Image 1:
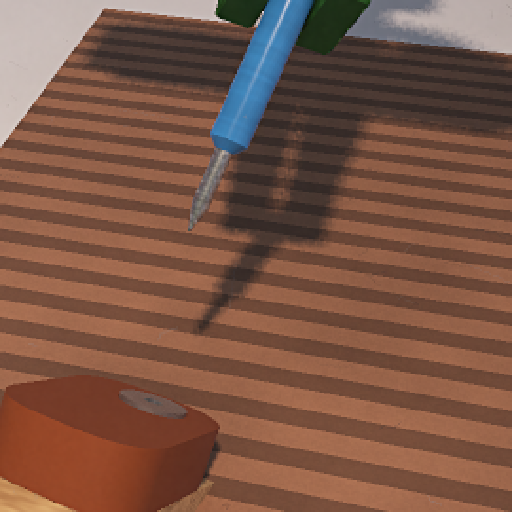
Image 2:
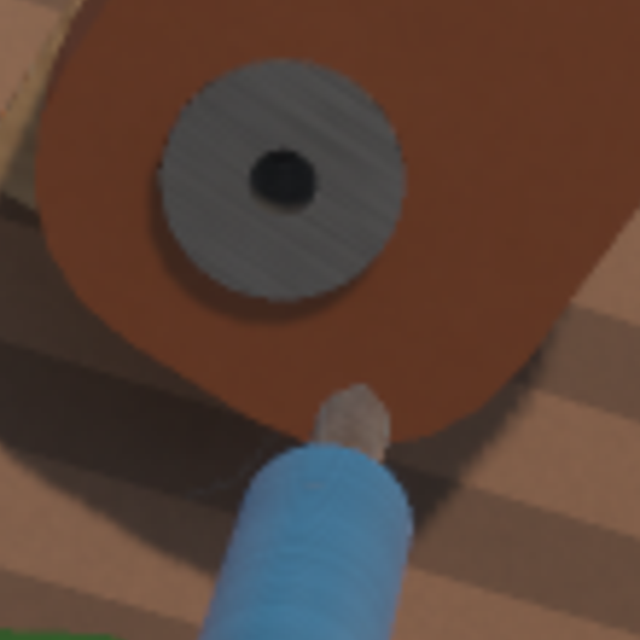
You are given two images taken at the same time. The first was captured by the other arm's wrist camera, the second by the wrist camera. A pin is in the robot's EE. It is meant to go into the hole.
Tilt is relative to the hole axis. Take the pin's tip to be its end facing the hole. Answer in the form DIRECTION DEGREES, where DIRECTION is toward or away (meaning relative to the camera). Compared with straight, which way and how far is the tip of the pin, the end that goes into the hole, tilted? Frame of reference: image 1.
toward 2
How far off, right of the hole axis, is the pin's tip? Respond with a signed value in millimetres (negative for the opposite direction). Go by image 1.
-4
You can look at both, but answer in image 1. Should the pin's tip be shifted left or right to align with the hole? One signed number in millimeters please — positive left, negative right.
-4
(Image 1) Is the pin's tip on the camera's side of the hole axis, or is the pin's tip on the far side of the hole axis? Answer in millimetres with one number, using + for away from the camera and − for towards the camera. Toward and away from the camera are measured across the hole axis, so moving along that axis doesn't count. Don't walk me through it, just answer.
-1
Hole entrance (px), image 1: (153, 401)
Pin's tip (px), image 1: (188, 231)
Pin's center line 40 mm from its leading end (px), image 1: (277, 31)
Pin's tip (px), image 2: (363, 388)
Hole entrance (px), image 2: (282, 183)
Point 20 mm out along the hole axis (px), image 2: (285, 289)
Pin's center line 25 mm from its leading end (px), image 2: (311, 581)
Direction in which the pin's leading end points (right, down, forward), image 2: [0.08, -0.42, 0.91]
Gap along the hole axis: 35 mm
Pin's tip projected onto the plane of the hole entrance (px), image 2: (345, 187)
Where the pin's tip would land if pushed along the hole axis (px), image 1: (136, 396)
